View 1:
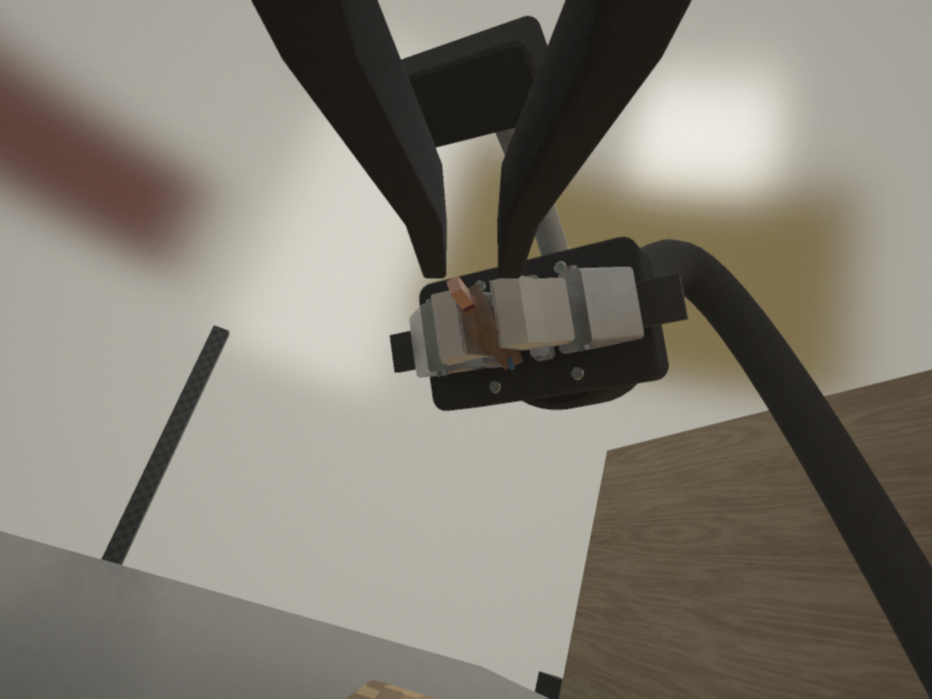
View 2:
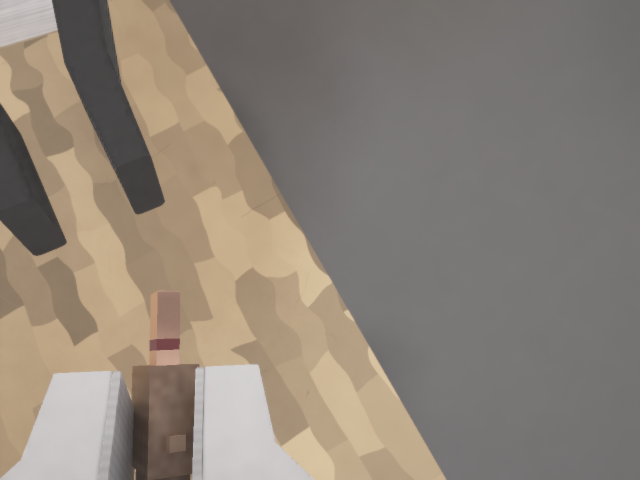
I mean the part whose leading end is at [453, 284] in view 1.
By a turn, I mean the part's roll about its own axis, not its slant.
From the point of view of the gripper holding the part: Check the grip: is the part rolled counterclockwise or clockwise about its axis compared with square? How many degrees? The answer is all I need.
18.7° clockwise
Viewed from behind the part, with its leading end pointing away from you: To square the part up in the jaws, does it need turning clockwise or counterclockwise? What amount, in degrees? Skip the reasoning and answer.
18.7° counterclockwise
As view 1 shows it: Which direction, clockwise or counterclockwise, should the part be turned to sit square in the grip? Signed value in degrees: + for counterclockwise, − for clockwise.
-18.7
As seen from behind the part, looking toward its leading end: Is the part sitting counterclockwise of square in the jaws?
No
